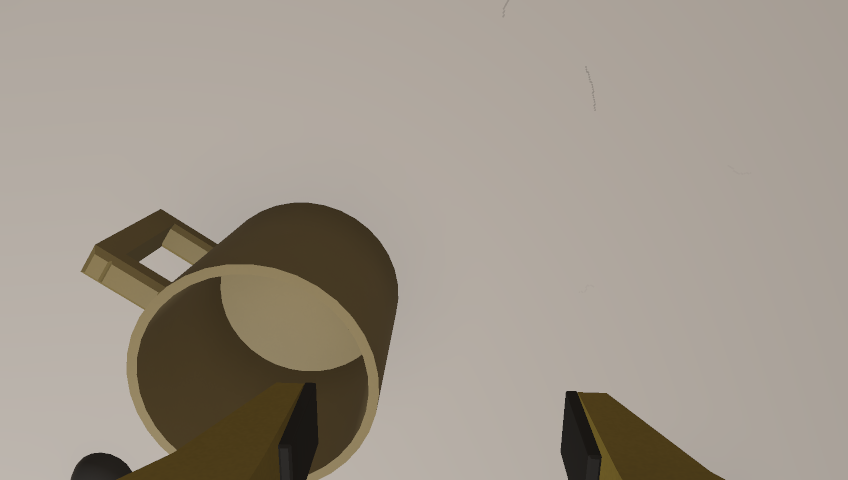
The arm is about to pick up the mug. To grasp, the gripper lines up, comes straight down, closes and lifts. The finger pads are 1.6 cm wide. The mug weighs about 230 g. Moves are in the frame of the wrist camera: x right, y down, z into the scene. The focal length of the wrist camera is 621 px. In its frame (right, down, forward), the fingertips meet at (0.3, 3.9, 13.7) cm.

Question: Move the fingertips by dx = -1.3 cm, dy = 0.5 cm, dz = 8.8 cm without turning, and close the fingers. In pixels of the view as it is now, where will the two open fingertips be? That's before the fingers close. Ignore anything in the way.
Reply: (322, 358) and (470, 362)

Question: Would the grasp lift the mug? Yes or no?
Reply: Yes

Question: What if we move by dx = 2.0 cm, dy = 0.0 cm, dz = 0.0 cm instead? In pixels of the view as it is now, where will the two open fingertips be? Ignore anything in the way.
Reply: (409, 413) and (655, 421)

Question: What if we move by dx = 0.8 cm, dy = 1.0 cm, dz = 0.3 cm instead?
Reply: (356, 456) and (596, 464)

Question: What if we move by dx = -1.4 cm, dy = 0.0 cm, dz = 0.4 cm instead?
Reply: (257, 407) and (494, 415)

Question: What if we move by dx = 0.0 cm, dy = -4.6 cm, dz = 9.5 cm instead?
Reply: (361, 218) and (505, 222)
